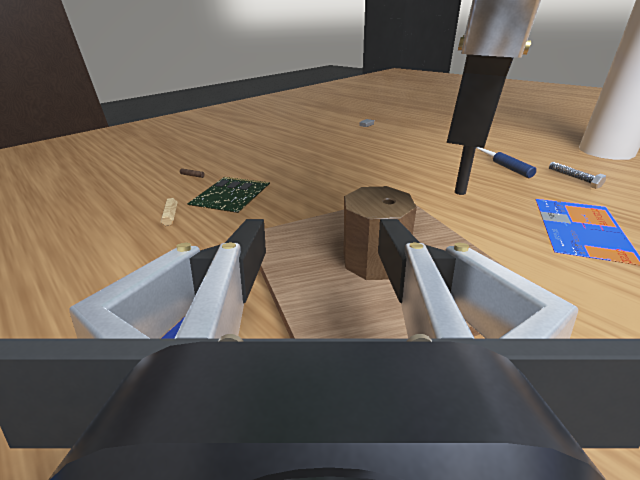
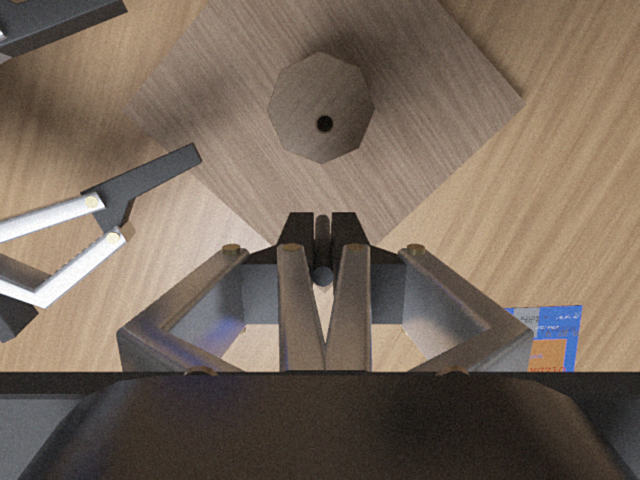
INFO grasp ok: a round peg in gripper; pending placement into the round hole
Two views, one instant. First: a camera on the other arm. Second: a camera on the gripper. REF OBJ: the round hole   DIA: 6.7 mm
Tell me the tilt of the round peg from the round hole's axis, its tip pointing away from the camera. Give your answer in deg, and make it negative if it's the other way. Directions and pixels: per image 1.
-1

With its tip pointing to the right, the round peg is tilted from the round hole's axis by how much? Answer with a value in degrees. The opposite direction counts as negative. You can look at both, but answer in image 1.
1

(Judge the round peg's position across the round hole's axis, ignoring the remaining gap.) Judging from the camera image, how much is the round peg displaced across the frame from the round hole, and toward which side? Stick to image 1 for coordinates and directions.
37.6 mm toward the right

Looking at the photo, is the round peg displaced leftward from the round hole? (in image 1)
No

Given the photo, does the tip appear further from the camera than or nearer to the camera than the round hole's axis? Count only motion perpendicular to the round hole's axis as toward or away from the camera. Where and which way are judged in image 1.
Nearer

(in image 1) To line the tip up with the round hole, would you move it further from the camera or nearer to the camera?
Further
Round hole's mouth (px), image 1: (388, 201)
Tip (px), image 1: (460, 192)
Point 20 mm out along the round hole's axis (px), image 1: (391, 169)
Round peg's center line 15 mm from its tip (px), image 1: (465, 165)
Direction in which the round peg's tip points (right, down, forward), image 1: [0.04, 0.84, 0.55]
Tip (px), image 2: (322, 221)
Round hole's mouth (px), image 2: (324, 123)
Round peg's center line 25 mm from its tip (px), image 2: (322, 238)
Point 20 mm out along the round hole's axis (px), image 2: (324, 126)
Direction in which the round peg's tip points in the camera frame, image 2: [0.01, -0.29, 0.96]
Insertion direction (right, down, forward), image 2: [0.02, -0.30, 0.95]
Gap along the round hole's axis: 12.1 mm
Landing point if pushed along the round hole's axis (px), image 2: (322, 214)
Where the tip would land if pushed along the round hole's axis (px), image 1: (455, 212)

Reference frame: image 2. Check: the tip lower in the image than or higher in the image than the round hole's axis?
Lower

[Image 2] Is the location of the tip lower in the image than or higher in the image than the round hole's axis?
Lower

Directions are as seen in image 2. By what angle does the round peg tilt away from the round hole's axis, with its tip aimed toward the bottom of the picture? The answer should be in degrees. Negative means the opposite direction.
1
